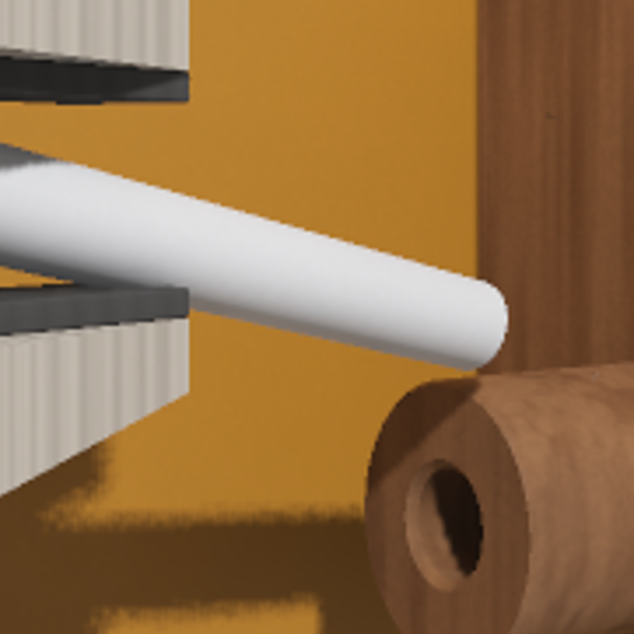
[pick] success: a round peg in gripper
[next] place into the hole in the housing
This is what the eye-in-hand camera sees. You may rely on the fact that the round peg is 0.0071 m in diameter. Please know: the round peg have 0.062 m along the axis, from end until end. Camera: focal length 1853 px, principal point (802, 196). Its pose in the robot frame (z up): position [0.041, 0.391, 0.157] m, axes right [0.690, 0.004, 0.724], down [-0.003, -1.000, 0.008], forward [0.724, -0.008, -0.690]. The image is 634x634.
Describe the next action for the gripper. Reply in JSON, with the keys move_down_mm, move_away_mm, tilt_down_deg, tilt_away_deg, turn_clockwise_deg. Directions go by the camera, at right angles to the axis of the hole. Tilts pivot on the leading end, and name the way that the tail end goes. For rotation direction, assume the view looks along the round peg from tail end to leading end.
{"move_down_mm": 15.5, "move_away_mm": 8.4, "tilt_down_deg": 11, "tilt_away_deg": 14, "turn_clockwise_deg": 0}

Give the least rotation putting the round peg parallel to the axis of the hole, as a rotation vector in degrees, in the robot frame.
[0, -12, 13]

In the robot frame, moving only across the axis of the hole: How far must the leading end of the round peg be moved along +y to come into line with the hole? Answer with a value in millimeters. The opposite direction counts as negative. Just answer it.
-16.6

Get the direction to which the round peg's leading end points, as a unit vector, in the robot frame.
[0.95, -0.23, -0.21]

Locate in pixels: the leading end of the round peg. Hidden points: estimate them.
(475, 326)

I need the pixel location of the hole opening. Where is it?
(443, 525)

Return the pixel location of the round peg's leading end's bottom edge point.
(474, 365)

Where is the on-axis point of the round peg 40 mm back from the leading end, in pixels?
(50, 217)

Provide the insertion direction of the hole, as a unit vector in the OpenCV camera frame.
[0.69, 0.00, 0.72]

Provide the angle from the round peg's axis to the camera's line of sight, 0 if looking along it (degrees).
42 deg

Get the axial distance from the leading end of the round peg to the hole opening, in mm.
1.1 mm

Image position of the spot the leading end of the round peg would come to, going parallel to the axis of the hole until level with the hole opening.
(486, 326)
